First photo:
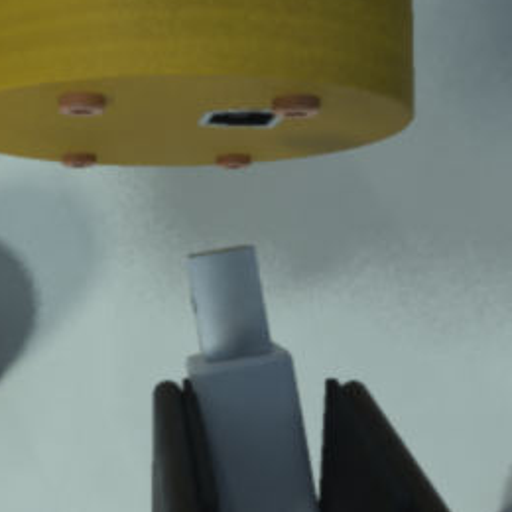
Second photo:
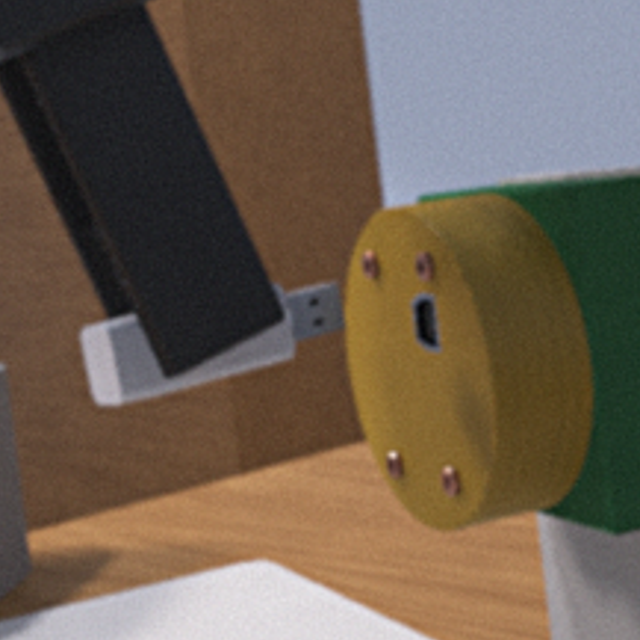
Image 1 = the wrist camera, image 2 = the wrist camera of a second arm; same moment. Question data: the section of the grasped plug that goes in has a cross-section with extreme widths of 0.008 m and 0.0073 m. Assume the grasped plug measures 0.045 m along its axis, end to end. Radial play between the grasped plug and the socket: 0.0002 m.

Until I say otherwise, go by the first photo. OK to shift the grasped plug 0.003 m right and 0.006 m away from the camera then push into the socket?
Not yet. Tilt the grasped plug's back end 10° left and 5° toward the camera, pivoting on its tip. Twist it 3° clockwise, as seen from its back end. Then make that move, and guide it straight in.
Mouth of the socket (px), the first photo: (241,118)
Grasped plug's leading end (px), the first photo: (217,249)
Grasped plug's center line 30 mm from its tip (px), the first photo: (262,509)
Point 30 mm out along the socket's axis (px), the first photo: (243,370)
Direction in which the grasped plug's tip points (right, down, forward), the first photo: [-0.17, -0.98, -0.02]
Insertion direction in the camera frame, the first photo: [0.00, -1.00, 0.05]
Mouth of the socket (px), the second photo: (425,322)
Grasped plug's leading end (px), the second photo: (331,306)
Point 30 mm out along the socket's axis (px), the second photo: (270,349)
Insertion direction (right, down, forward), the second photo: [0.89, -0.12, 0.44]
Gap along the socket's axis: 0.016 m
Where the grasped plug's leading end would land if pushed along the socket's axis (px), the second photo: (412,292)
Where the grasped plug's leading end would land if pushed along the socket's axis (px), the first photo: (216,108)

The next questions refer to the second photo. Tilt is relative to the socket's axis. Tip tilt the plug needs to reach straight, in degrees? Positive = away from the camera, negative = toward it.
-10°

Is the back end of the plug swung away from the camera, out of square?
No

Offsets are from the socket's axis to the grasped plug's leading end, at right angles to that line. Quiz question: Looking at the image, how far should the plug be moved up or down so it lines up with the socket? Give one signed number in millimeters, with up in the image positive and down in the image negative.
-6 mm

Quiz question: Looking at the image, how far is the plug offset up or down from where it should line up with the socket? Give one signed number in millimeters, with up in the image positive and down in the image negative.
+6 mm
